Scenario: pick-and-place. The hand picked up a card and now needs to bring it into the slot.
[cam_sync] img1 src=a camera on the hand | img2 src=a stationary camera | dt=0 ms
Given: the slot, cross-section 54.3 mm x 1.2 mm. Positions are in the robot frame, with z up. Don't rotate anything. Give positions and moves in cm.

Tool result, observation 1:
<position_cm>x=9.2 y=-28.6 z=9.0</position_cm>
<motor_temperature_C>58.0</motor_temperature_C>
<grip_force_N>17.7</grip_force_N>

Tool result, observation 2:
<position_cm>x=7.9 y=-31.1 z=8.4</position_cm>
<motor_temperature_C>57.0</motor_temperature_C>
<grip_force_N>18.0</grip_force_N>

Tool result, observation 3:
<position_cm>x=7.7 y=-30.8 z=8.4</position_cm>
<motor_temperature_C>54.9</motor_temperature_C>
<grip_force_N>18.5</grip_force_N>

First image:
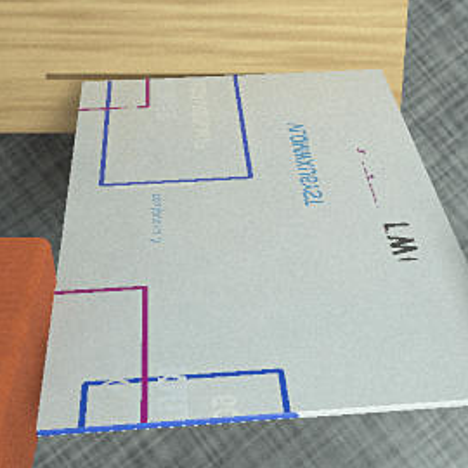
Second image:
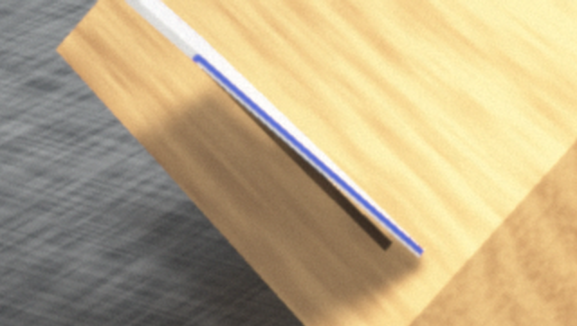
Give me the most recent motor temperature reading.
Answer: 54.9 C
